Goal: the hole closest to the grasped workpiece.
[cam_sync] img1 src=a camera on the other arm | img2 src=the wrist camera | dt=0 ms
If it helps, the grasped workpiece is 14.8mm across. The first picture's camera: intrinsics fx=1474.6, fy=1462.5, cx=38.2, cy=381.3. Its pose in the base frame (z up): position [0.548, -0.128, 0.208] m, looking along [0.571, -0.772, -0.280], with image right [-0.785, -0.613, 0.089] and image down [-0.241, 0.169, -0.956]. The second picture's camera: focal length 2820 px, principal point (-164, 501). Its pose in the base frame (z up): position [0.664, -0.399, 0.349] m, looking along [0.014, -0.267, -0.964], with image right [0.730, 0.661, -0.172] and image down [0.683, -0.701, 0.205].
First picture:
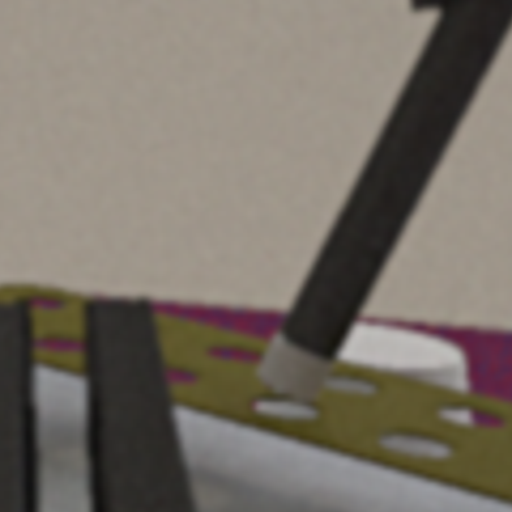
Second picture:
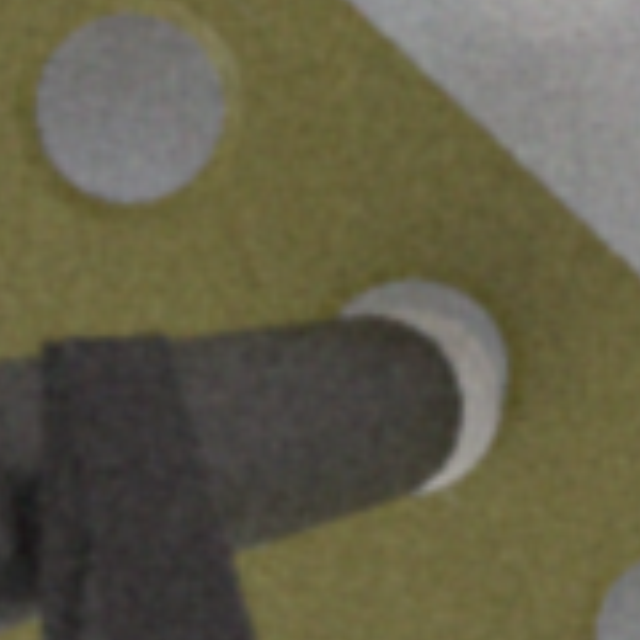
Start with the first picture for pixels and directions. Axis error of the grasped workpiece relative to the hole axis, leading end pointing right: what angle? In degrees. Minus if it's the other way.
-18

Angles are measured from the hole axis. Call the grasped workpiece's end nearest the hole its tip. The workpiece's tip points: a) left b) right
a

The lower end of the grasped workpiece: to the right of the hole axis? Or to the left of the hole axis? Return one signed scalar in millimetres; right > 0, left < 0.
-0.4

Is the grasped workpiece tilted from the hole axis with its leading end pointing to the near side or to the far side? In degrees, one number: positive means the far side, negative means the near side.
1

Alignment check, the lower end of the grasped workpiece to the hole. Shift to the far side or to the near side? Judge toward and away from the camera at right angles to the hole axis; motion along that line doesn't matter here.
near side

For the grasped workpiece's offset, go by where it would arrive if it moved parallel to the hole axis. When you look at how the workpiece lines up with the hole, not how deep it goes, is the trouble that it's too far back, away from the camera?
Yes
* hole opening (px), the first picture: (284, 404)
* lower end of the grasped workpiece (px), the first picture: (285, 388)
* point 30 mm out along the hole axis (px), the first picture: (303, 277)
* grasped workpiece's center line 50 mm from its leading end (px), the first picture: (386, 192)
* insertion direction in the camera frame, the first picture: [-0.09, 0.96, 0.28]
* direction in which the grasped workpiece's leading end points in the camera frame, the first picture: [-0.39, 0.86, 0.33]
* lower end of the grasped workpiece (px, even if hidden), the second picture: (412, 400)
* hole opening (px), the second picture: (411, 375)
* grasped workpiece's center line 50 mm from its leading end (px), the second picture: (202, 447)
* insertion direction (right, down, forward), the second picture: [0.17, -0.20, 0.96]
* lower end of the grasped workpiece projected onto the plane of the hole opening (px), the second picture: (411, 393)
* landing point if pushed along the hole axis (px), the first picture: (283, 402)
